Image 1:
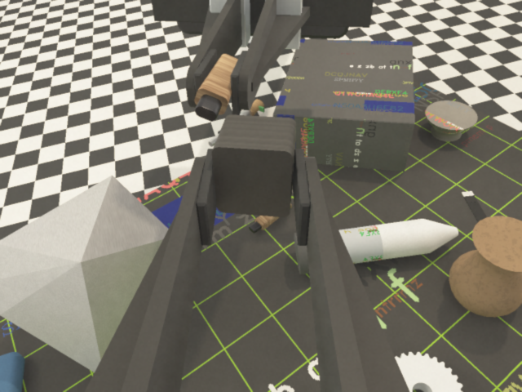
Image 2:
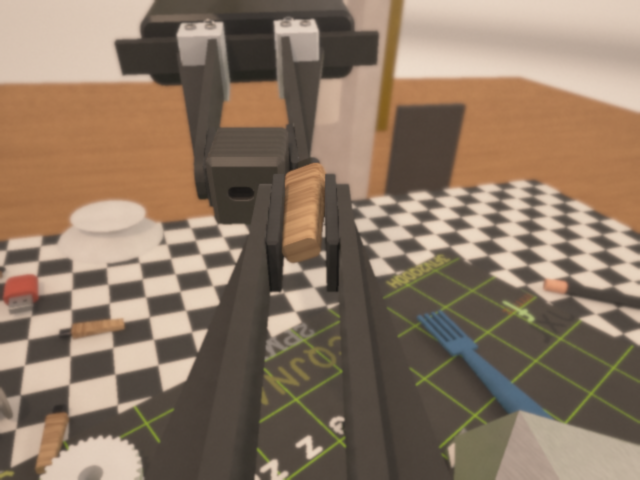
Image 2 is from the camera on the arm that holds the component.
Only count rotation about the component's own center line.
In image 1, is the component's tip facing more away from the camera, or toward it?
Toward
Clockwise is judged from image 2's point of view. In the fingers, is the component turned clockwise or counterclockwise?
Counterclockwise
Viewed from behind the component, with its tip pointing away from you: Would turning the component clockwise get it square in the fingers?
Yes
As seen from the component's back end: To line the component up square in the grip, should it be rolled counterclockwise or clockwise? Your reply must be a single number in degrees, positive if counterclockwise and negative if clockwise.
-22.4
